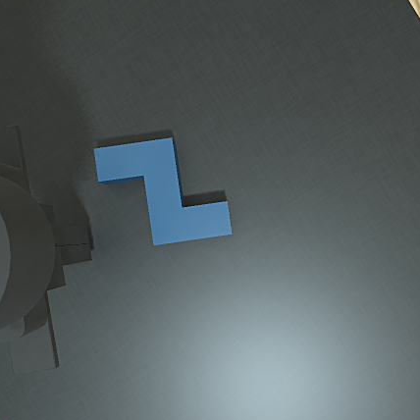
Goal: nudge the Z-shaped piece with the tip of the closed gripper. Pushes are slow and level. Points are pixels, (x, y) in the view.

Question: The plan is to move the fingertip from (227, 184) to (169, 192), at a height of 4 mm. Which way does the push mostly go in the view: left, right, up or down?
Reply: left

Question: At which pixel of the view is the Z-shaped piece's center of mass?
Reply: (165, 192)

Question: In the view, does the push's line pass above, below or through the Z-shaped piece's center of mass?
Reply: Through it

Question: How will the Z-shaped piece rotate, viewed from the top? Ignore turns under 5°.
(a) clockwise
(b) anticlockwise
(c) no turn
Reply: c
